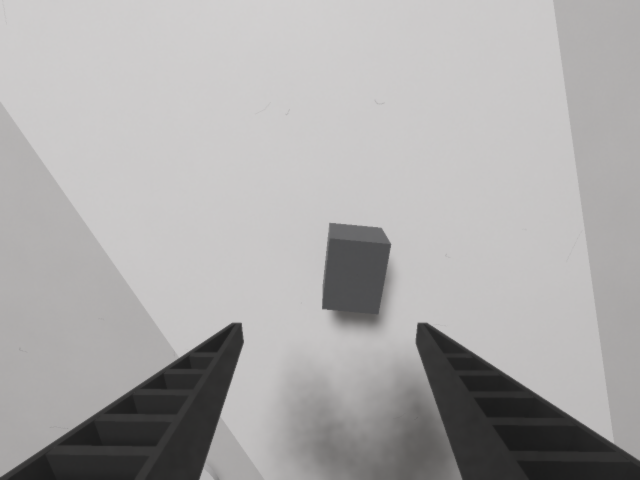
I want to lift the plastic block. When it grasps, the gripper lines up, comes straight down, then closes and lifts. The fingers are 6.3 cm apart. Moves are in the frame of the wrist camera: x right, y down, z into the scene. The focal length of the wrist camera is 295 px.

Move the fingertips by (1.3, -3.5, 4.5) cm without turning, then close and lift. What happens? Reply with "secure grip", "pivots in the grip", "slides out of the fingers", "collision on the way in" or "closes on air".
secure grip

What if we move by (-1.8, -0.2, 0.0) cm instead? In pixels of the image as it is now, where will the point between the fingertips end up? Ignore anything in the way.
(278, 326)

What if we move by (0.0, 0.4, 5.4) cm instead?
(325, 308)

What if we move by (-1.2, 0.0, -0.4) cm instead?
(295, 336)
